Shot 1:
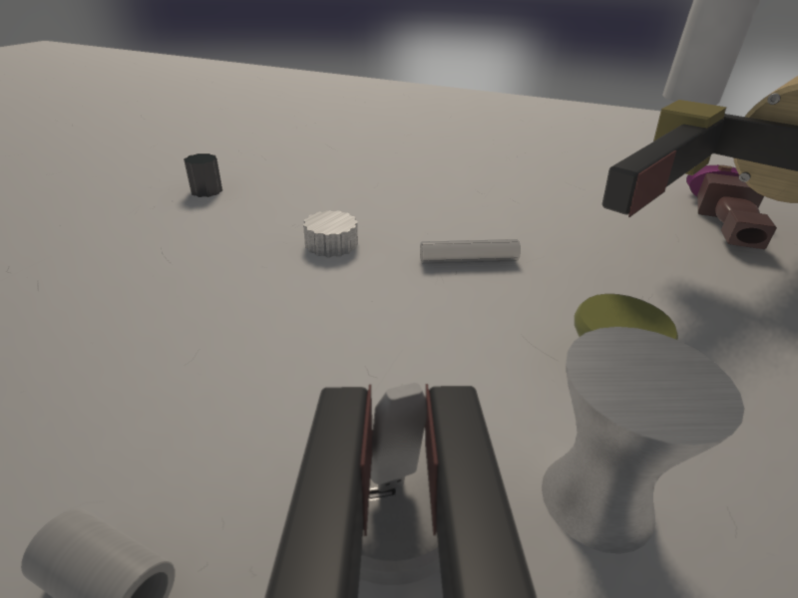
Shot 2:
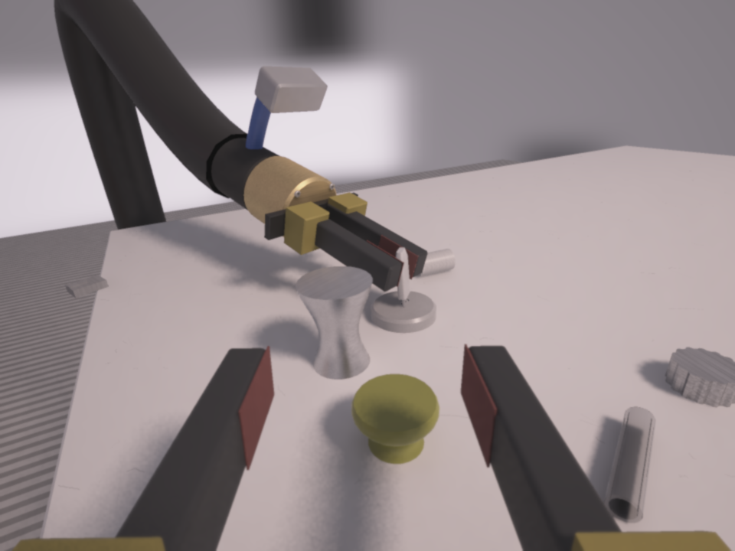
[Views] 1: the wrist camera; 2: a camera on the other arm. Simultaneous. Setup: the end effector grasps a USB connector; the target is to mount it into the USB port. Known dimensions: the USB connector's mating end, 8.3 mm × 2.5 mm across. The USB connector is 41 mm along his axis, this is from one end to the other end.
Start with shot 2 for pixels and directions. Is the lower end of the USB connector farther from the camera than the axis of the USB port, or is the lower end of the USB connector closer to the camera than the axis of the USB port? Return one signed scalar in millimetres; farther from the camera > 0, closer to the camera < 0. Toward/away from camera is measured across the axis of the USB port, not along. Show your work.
Shot 2: lower end at [405, 304], USB port at [405, 302]
Shot 1: lower end at [391, 485], USB port at [381, 492]
Let g be the gap along the axis, d the offset away from shot 2's camera, and s the offset to the right in shot 2
s ≈ 0.1 mm
In shot 2 it looks -1.5 mm out along the axis: 0.88 g + 0.48 d = -1.5
In shot 1 it looks 2.1 mm out along the axis: 0.55 g - 0.51 d + 0.66 s = 2.1
Solving: g = 0.3 mm, d = -3.7 mm
=> -3.7
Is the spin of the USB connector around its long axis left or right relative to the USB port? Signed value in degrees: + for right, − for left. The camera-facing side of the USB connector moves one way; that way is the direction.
11
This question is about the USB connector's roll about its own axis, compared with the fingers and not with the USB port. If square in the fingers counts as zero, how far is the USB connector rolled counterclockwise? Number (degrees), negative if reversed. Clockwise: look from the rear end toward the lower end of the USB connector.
22
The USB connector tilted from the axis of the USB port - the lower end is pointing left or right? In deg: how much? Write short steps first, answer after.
Lower end at [405, 304]
30 mm back along its center line: [401, 265]
If it were straight, that would be at [404, 264]
The difference has a component of 2.7 px left
At about 1.51 px/mm, that's 2.7 / 1.51 = 1.8 mm
Its rear end leans asin(1.8 / 30) = 3° that way, so its lower end points right
=> right, 3°
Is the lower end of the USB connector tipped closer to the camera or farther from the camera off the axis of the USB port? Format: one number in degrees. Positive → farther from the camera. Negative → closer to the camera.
1
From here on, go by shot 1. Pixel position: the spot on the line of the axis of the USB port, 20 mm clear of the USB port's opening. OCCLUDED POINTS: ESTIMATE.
[381, 449]
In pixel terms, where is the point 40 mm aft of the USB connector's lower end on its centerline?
[403, 393]
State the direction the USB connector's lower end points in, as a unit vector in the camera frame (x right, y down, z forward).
[-0.09, 0.80, 0.60]
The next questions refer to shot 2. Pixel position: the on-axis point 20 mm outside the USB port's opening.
[404, 276]
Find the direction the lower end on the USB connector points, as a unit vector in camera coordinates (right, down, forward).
[0.11, 0.89, 0.44]
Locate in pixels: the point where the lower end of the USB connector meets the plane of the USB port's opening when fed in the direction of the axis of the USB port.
[405, 304]
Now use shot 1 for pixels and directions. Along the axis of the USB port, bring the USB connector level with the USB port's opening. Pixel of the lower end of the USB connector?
[391, 486]
